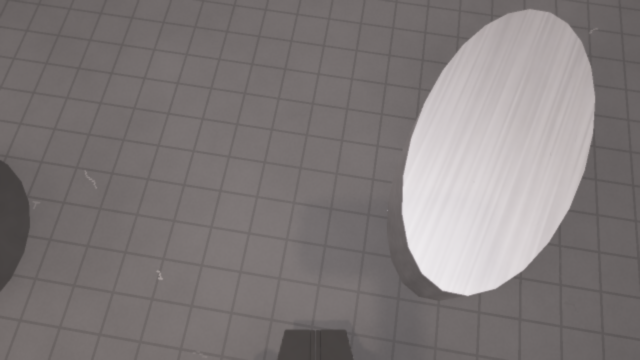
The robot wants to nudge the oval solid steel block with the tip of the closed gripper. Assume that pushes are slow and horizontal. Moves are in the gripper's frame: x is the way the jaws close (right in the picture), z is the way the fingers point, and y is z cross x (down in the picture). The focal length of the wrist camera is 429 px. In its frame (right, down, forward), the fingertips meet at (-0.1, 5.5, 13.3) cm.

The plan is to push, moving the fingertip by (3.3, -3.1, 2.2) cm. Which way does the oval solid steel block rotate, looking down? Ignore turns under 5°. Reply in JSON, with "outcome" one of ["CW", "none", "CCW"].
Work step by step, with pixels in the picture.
The push goes from (315, 358) to (413, 236).
In the picture, it goes mostly up.
The center of mass is at (485, 153). Projected to the push's height, it's at (479, 159).
The push's line passes through the center of mass.
Pushing up, through the center of mass, slides it with almost no turn.
Answer: {"outcome": "none"}
